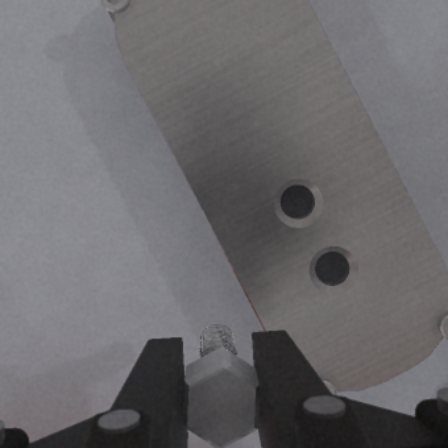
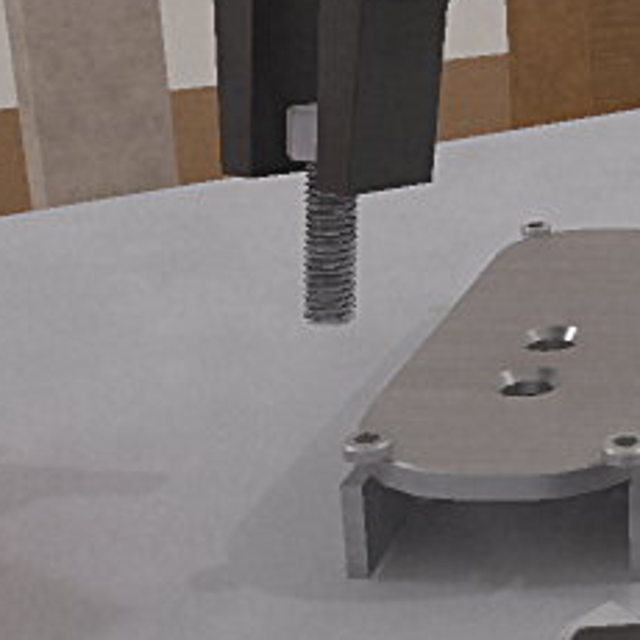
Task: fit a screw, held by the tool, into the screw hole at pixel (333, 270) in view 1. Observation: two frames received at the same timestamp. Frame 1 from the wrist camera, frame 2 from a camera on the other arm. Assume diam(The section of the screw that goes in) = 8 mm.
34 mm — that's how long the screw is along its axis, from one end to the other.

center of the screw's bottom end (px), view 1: (217, 340)
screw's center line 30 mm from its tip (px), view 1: (220, 397)
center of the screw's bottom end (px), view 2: (329, 319)
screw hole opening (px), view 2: (526, 381)
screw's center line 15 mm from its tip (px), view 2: (331, 226)
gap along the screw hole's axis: 9.5 mm
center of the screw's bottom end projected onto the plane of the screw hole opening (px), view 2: (333, 375)
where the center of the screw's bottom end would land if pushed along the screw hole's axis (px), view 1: (217, 323)
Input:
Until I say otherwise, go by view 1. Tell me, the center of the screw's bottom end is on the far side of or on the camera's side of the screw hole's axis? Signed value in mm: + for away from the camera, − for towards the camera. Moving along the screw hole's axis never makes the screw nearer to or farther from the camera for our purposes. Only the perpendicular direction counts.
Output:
4.0
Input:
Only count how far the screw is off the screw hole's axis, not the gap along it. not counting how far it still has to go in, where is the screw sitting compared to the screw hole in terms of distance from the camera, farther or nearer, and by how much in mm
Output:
farther, 4.0 mm
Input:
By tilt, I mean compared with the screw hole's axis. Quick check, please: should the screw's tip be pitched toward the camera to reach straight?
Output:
Yes
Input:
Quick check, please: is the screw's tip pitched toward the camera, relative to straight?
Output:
No
